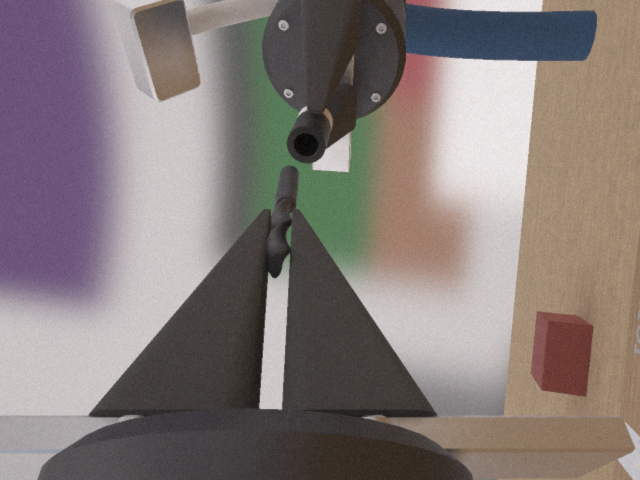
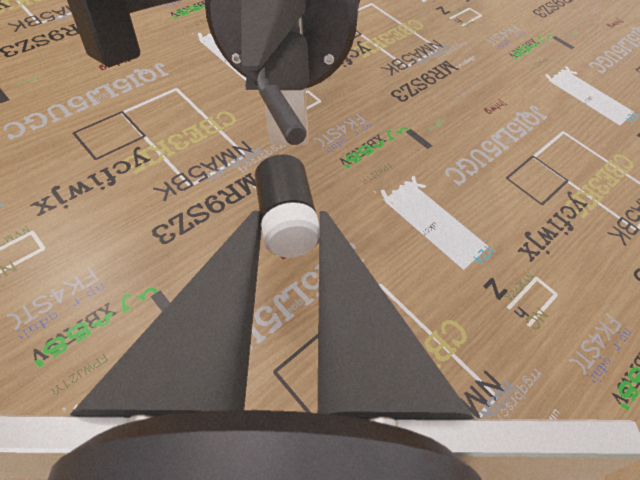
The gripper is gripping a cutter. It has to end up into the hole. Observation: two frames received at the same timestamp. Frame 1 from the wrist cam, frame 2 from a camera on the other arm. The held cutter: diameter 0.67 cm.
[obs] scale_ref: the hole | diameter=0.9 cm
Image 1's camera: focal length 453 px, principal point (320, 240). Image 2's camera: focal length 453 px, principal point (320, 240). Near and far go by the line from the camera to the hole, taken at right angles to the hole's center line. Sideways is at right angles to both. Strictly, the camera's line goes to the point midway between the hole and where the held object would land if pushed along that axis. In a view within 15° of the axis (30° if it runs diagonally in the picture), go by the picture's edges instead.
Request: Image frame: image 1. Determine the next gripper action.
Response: Swing the cutter's back end 4° to the left and 11° away from the viewer, pivoting on its leading end. Shift the cutter 1.7 mm to the right and 7.6 mm toward the viewer. Then slide it straight in.
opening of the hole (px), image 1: (306, 145)
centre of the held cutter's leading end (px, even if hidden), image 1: (289, 173)
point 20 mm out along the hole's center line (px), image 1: (296, 169)
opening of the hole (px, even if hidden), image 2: (280, 174)
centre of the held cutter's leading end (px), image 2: (296, 136)
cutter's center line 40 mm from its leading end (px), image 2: (263, 81)
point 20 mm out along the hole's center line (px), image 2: (271, 130)
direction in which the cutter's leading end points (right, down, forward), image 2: [0.33, 0.64, -0.69]
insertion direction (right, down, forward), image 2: [0.19, 0.76, -0.62]
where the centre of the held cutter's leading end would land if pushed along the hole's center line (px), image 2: (302, 159)
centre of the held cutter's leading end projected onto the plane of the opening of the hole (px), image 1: (294, 161)
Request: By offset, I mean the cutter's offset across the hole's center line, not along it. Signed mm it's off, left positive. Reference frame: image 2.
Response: -7.0 mm
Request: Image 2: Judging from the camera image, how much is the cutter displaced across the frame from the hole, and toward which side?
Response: 7.0 mm toward the right
